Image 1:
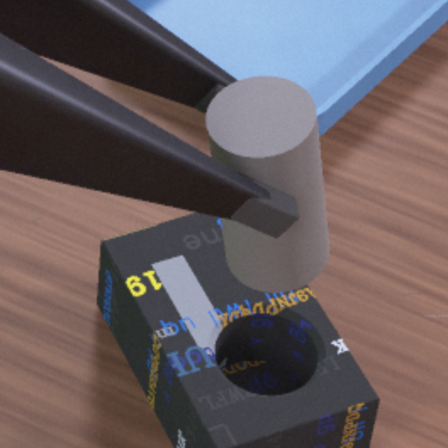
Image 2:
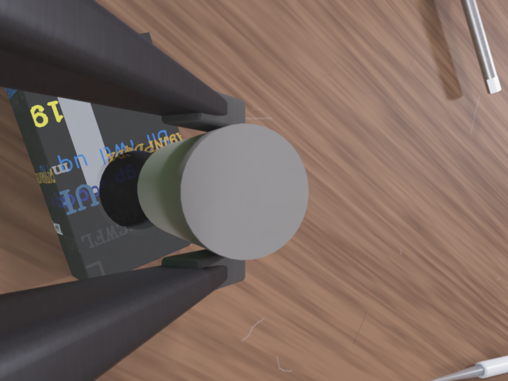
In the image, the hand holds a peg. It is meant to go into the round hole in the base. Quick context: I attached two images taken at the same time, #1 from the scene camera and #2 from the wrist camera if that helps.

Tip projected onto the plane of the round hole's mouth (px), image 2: [138, 188]
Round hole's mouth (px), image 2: [140, 190]
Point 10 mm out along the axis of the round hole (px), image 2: [150, 190]
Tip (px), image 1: [277, 251]

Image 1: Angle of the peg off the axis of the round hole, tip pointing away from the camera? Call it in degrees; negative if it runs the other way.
+3.2

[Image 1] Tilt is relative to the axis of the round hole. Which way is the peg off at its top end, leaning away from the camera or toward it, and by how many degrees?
Toward the camera, 3.2°
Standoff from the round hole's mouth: 42.4 mm
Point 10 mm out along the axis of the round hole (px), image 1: [270, 327]

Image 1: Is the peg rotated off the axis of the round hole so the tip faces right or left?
Right

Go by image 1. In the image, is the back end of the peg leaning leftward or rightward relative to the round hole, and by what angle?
Leftward, 10.0°
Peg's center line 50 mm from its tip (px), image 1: [262, 129]
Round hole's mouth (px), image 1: [266, 349]
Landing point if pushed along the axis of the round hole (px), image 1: [262, 347]
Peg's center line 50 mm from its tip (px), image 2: [239, 191]
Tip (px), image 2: [184, 188]

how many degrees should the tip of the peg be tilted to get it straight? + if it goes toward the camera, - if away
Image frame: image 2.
+10.4°

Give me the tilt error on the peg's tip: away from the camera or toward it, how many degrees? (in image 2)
Away from the camera, 10.4°

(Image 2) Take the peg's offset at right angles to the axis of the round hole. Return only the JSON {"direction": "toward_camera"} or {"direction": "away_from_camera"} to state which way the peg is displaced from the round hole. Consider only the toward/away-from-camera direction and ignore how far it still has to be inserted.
{"direction": "toward_camera"}

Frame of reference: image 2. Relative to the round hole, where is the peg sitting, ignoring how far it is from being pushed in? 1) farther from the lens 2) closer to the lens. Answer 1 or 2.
2
